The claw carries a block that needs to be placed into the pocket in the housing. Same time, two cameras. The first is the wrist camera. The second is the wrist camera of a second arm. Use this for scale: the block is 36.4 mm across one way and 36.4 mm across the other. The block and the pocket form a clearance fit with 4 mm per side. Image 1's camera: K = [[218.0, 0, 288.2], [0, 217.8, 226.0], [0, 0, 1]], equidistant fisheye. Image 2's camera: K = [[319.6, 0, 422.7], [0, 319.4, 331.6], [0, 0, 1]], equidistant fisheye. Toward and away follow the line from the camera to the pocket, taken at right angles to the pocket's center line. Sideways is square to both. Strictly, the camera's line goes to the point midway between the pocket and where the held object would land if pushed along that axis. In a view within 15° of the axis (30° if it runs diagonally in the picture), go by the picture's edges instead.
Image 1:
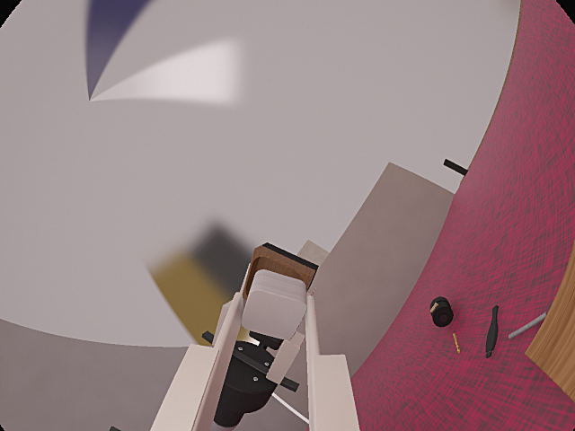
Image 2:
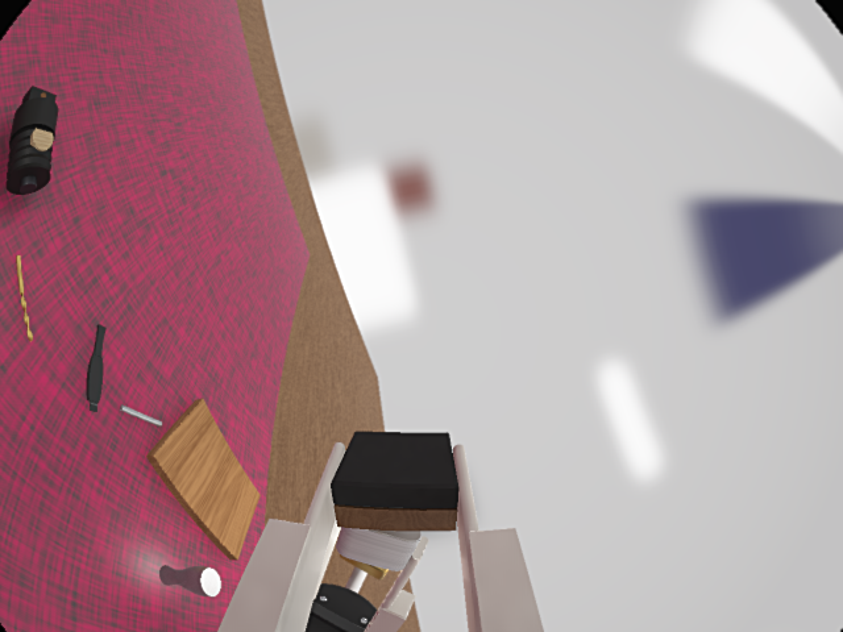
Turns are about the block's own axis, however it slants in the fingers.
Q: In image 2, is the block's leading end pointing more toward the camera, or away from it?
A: toward
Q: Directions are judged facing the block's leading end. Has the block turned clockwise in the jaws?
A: no
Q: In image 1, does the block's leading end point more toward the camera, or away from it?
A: away
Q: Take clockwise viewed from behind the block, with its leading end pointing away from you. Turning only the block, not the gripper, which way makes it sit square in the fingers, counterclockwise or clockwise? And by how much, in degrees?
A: 17° counterclockwise
